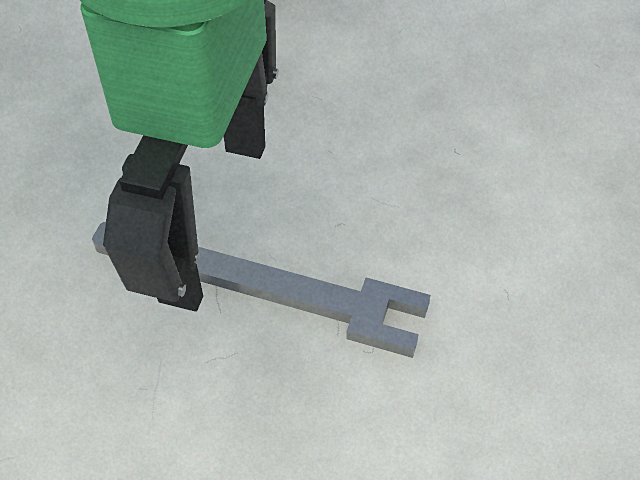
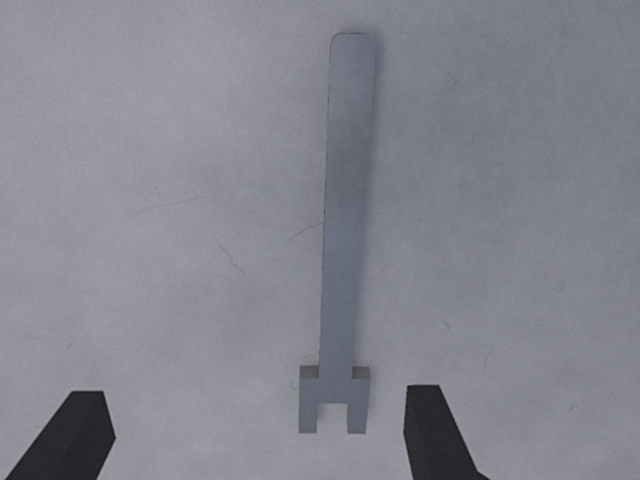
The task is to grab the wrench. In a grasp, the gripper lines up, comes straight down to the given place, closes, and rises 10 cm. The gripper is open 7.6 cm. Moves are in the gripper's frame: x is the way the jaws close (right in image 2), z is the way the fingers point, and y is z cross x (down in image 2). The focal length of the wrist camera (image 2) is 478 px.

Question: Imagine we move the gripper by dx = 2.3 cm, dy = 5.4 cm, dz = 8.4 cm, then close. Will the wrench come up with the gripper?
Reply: Yes.

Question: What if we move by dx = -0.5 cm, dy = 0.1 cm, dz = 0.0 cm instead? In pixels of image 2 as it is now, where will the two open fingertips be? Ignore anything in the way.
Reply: [93, 420] and [386, 415]

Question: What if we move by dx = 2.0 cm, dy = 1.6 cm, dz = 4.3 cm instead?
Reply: [222, 355] and [437, 352]

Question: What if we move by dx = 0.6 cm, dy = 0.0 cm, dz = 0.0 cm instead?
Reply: [134, 415] and [428, 410]

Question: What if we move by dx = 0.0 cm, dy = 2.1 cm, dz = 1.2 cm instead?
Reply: [140, 436] and [393, 432]

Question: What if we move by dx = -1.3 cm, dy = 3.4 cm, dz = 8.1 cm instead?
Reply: [168, 335] and [340, 332]

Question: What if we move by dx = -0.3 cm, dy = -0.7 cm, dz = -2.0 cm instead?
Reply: [54, 463] and [409, 457]

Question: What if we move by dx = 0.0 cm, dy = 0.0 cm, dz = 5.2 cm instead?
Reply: [167, 304] and [379, 300]

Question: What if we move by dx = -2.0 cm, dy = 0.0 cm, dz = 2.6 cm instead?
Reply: [76, 352] and [324, 348]
